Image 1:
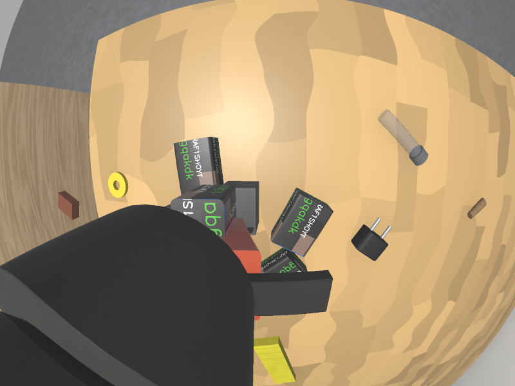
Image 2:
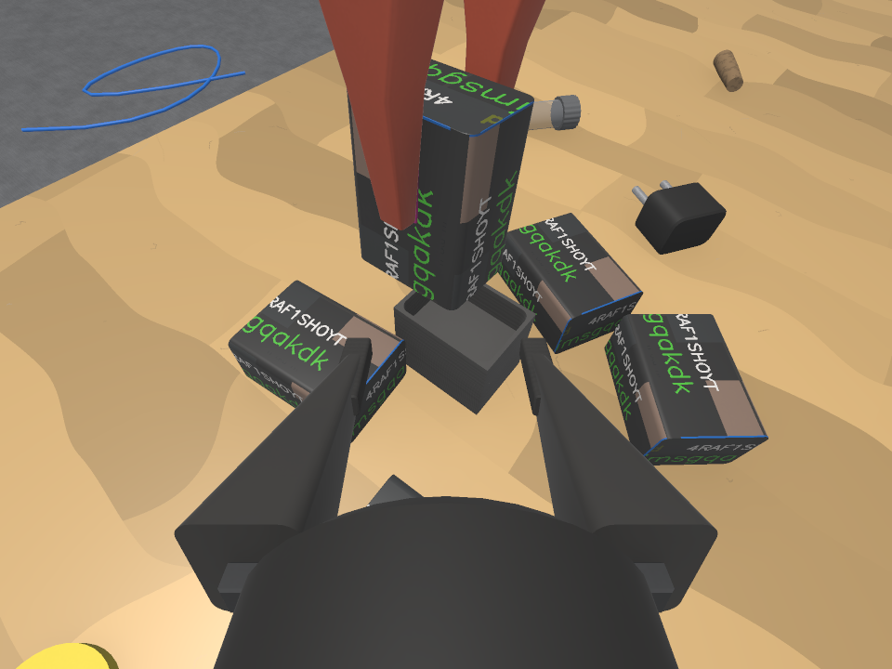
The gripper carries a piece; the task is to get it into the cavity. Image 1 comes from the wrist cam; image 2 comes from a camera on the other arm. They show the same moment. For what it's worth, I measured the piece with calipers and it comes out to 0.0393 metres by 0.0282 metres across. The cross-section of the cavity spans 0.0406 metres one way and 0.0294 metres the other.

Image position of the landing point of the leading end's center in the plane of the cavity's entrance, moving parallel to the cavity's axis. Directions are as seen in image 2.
(429, 312)
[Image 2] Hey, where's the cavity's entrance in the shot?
(465, 310)
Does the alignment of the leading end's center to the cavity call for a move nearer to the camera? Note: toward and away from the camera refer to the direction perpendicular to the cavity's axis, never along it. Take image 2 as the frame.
No
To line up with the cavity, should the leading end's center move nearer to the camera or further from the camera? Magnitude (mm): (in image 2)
Further, 2 mm
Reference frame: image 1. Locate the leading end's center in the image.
(217, 210)
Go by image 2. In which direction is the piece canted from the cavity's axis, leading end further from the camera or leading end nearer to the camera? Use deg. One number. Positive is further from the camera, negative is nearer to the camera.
-6
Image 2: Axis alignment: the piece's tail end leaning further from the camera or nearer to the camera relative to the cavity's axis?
Further
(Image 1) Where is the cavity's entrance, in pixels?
(237, 212)
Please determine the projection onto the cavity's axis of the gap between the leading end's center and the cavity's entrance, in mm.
28 mm
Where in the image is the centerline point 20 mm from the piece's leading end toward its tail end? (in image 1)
(212, 217)
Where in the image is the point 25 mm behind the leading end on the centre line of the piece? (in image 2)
(434, 195)
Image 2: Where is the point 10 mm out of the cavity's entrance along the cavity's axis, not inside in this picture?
(467, 293)
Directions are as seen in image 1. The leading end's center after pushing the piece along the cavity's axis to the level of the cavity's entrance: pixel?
(226, 200)
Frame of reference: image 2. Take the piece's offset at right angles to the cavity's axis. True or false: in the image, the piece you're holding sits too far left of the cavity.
True
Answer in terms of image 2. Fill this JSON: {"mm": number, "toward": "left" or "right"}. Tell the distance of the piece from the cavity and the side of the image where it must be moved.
{"mm": 14, "toward": "right"}
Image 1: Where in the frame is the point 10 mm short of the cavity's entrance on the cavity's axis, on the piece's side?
(235, 215)
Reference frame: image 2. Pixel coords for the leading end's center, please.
(430, 261)
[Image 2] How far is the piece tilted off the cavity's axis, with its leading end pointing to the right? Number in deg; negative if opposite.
0
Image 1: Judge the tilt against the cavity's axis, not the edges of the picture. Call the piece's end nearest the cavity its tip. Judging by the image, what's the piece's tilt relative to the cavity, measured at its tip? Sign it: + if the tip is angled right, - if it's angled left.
-6°
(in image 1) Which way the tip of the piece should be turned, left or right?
It should be turned to the right.
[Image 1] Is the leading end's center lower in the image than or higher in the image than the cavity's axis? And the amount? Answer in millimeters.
Higher, 10 mm
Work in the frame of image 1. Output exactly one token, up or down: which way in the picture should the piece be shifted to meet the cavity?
down
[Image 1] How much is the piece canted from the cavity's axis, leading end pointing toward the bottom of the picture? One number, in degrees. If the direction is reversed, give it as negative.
3
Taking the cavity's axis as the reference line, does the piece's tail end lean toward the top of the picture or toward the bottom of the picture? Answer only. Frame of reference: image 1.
Up
